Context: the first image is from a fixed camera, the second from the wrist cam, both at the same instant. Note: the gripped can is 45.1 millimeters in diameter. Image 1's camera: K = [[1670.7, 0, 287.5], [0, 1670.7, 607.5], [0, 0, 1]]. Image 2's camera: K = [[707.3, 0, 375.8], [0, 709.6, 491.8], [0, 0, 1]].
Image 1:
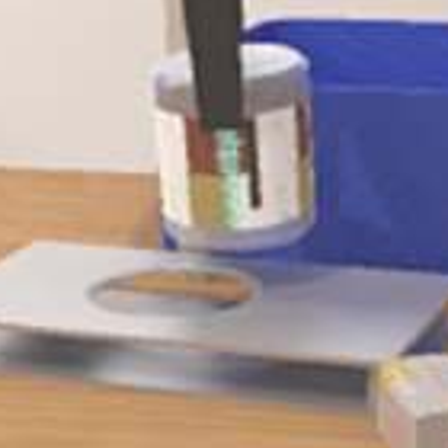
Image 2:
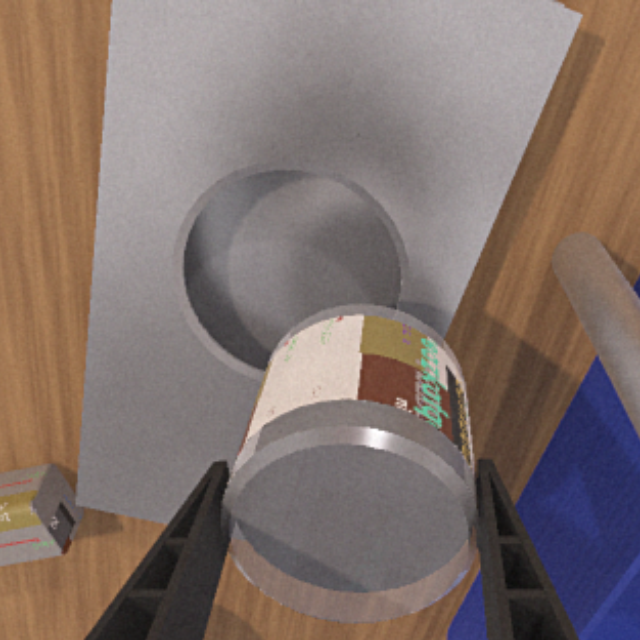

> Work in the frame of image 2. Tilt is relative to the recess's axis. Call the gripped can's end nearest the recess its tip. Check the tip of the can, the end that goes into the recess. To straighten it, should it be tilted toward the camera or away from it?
Toward the camera
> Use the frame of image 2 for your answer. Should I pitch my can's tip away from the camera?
No.
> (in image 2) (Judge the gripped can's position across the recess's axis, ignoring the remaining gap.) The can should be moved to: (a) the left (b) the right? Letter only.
a
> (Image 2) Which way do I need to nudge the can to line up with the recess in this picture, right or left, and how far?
Left, 17.3 mm
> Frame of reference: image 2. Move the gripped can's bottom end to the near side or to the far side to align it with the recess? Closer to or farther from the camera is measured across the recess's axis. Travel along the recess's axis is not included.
near side
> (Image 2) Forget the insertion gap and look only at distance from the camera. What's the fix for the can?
Move it toward the camera.
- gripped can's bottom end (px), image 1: (240, 228)
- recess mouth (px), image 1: (173, 289)
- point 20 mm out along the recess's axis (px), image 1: (169, 223)
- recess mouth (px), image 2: (293, 286)
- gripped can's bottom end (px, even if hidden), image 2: (364, 395)
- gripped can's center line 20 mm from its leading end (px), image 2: (359, 445)
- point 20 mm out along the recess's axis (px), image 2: (286, 329)
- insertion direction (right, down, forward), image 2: [-0.03, -0.65, 0.76]
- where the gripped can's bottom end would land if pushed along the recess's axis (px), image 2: (364, 363)
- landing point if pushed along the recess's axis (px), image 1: (242, 273)
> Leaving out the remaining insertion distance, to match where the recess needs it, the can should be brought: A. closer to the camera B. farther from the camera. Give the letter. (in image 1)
A
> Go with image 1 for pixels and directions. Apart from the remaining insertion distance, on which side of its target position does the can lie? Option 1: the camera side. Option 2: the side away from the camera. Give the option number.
2
